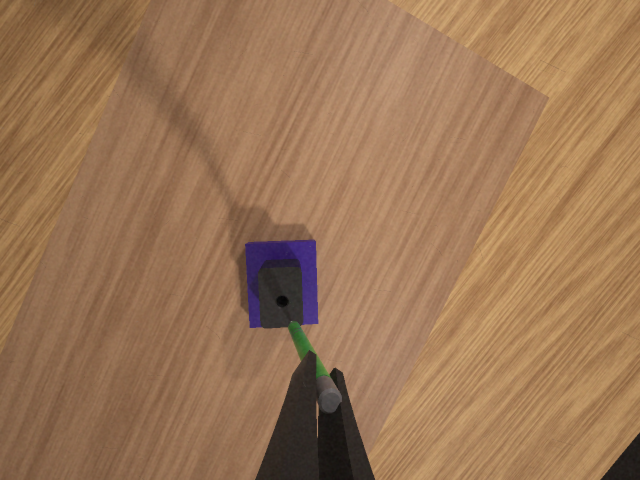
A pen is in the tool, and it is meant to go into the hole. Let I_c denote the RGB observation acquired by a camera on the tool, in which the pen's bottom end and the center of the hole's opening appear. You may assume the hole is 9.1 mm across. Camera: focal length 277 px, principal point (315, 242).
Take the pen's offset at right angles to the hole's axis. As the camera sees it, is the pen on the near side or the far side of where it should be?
the far side
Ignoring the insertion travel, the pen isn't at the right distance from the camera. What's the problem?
It's too far from the camera.
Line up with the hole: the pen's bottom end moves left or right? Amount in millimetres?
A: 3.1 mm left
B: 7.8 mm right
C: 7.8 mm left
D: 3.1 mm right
C
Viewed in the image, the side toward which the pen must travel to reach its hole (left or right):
Left
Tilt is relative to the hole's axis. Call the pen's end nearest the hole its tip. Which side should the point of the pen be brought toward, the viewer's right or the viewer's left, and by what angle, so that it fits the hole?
The viewer's right, 6°
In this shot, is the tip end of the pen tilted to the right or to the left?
It's tilted to the left.
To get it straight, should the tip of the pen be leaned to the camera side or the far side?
Lean it 9° to the camera side.
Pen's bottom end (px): (291, 321)
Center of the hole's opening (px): (282, 302)
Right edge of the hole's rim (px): (287, 302)
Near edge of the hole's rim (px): (282, 296)
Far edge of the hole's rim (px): (281, 307)
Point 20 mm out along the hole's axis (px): (281, 310)
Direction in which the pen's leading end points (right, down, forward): [-0.19, 0.06, 0.98]
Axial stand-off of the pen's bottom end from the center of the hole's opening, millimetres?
Can't tell exactly from this far: probably 0 to 4 mm. A closer look would help.
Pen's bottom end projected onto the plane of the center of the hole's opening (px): (291, 321)
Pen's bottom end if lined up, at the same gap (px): (282, 302)
